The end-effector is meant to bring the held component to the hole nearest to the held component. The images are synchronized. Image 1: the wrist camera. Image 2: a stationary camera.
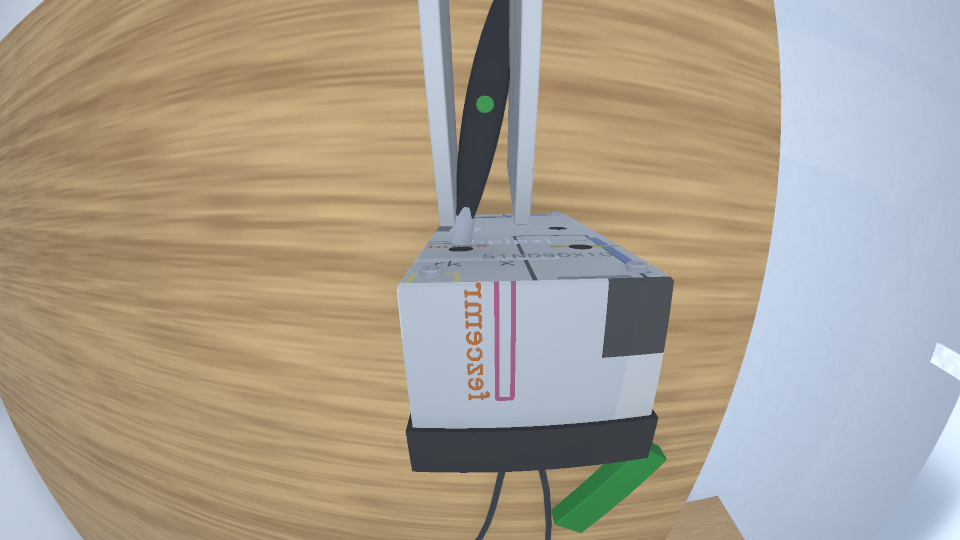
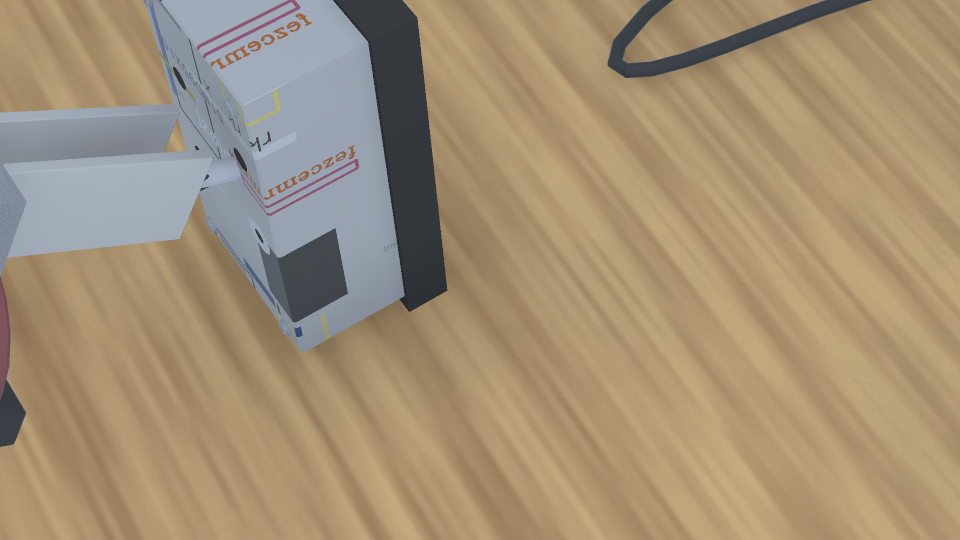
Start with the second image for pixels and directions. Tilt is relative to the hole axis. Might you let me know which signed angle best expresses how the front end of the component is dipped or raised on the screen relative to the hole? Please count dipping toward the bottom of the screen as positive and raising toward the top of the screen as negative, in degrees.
+12.7°
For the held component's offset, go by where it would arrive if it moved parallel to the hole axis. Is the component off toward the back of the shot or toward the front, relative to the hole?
Toward the back
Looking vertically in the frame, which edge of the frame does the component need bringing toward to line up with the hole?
The top edge
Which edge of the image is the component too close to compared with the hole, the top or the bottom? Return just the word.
bottom
